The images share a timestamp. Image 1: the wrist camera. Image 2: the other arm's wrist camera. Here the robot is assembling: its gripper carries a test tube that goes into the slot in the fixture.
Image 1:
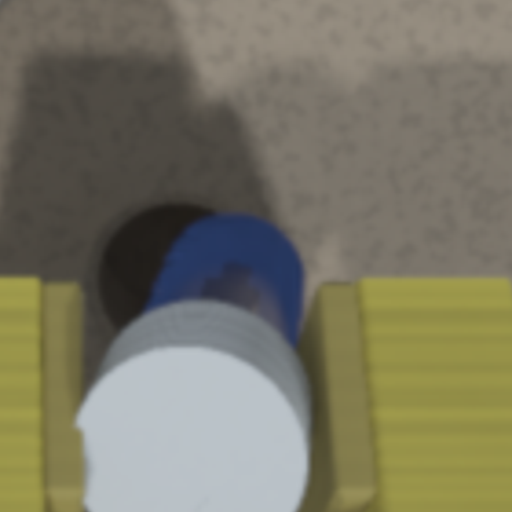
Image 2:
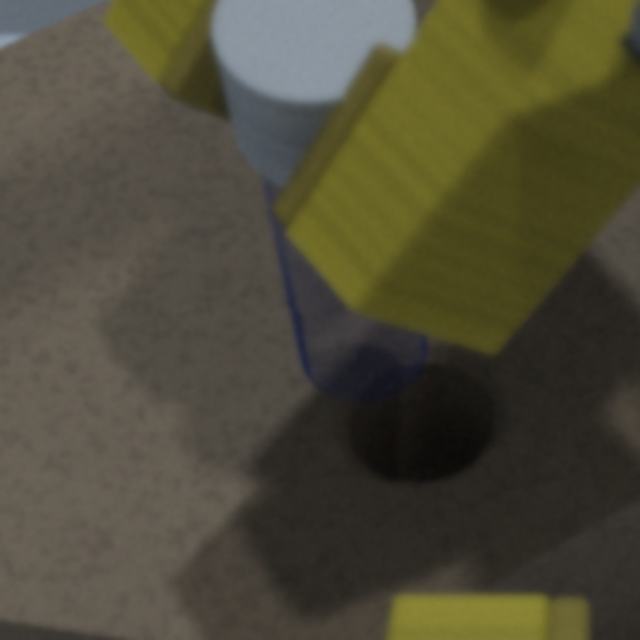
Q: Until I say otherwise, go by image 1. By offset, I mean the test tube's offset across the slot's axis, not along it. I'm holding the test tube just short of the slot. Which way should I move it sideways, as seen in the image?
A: Left.
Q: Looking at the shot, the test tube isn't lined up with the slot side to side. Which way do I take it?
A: Left
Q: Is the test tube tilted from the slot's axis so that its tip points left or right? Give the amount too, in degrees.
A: 7° right
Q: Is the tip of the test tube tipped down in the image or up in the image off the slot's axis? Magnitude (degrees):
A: 0°
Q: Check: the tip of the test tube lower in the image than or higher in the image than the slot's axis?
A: Higher
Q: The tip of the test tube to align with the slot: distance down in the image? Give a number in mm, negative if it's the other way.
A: 2
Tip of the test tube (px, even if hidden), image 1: (234,278)
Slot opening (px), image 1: (178,284)
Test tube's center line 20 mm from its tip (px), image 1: (216,350)
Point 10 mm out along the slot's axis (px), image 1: (182,317)
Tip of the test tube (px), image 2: (364,353)
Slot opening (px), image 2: (419,414)
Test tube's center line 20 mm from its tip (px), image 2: (343,217)
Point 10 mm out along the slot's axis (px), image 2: (405,345)
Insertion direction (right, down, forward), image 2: [0.05, 0.55, 0.84]
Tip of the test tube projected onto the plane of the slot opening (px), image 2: (374,395)
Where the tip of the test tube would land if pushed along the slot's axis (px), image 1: (230,259)
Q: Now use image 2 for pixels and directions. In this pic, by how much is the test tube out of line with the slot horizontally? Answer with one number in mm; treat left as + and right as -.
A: +4 mm
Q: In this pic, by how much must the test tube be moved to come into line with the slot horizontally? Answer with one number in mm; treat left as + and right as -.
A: -4 mm
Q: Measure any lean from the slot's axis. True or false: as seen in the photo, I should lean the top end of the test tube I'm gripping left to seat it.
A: True
